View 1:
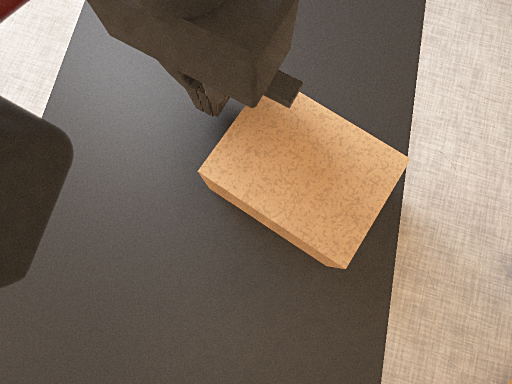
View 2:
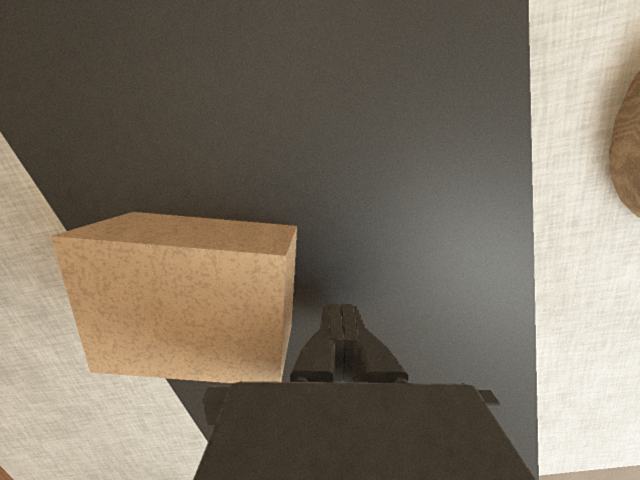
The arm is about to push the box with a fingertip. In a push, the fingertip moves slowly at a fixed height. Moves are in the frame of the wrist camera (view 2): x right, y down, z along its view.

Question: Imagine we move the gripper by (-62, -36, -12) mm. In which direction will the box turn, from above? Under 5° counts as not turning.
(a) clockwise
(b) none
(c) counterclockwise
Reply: c
